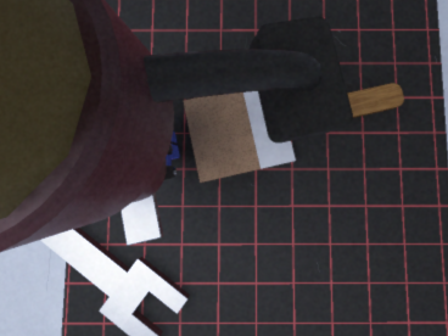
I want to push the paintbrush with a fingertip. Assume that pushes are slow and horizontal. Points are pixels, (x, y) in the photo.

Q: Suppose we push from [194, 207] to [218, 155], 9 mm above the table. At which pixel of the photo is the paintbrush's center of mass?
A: [273, 123]

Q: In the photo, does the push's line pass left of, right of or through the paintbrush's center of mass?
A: Left of it

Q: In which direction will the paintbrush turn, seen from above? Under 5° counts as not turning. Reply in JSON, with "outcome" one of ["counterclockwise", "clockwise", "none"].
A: {"outcome": "clockwise"}
